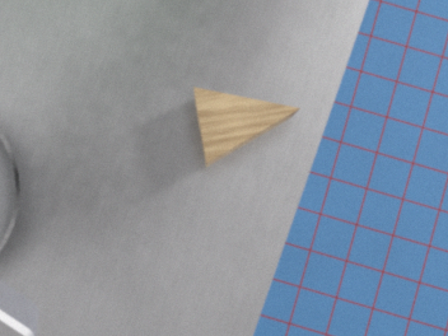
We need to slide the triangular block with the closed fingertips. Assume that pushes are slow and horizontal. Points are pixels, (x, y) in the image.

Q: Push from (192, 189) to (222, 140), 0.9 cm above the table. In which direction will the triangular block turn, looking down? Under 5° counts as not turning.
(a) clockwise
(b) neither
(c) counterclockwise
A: b
